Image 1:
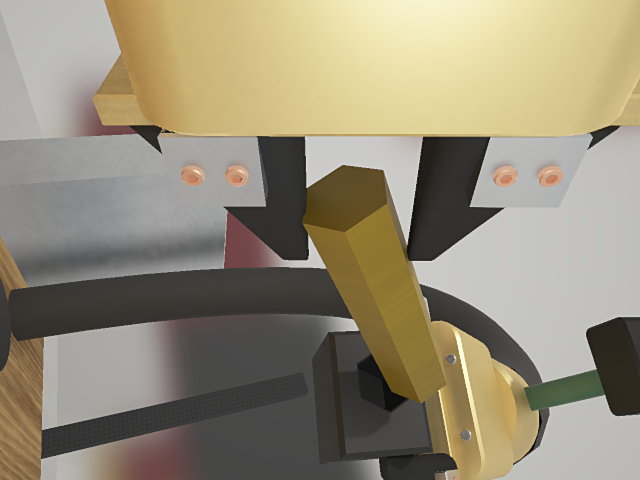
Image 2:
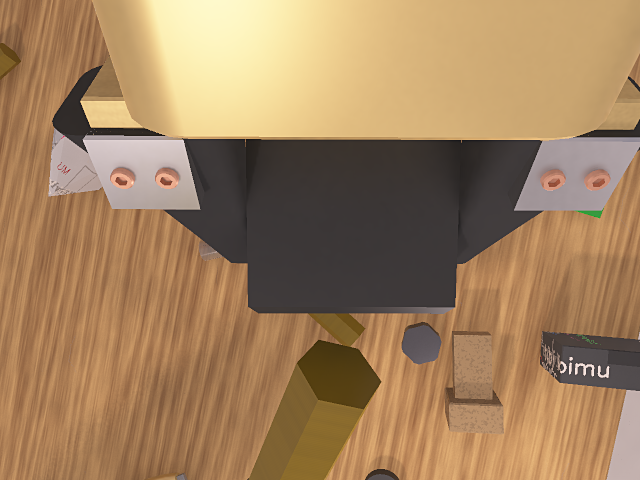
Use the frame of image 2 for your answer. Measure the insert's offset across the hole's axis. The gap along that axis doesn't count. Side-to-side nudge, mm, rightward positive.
-2 mm

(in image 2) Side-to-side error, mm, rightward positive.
2 mm

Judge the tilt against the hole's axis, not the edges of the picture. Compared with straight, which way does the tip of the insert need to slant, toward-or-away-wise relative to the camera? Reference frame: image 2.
Away from the camera

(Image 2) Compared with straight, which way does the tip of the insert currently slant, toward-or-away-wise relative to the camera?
Toward the camera

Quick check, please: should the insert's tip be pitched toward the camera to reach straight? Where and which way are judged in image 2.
No

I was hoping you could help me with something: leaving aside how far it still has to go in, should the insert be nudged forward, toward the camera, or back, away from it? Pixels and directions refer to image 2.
back

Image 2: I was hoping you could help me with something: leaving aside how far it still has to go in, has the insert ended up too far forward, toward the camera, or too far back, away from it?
forward

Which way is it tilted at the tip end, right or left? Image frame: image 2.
right

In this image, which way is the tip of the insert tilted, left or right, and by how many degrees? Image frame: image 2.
Right, 18 degrees

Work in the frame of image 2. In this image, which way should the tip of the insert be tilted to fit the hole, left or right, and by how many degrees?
Left, 18 degrees
